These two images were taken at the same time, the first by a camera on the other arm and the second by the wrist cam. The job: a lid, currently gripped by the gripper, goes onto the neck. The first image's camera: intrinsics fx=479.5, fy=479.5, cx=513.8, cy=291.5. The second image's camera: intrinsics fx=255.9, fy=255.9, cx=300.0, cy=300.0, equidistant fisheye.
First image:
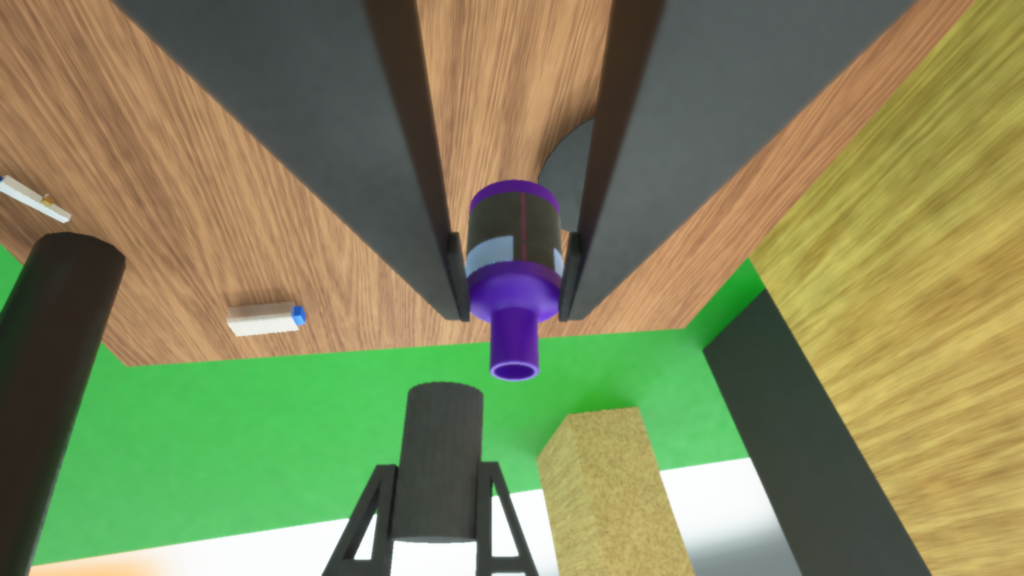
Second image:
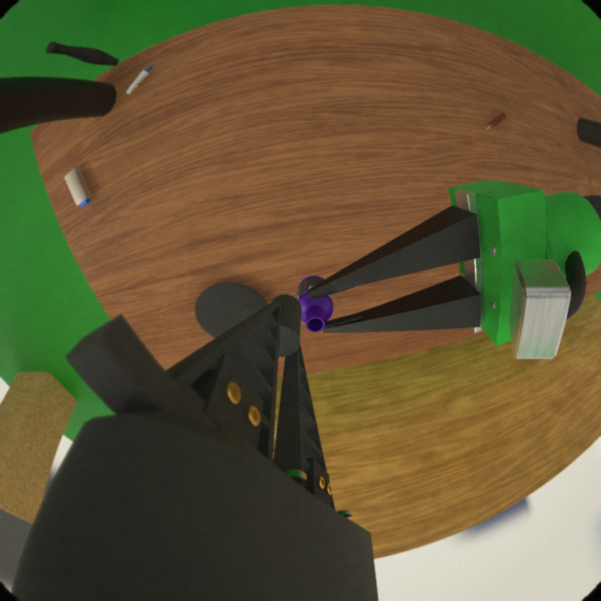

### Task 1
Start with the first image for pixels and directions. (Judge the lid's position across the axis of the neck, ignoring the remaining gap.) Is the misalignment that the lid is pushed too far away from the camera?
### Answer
Yes
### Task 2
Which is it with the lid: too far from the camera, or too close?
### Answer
Too far from the camera, 13 mm.
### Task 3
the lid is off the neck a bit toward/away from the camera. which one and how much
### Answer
away, 13 mm
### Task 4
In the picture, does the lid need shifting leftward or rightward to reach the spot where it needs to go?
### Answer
It needs shifting rightward.
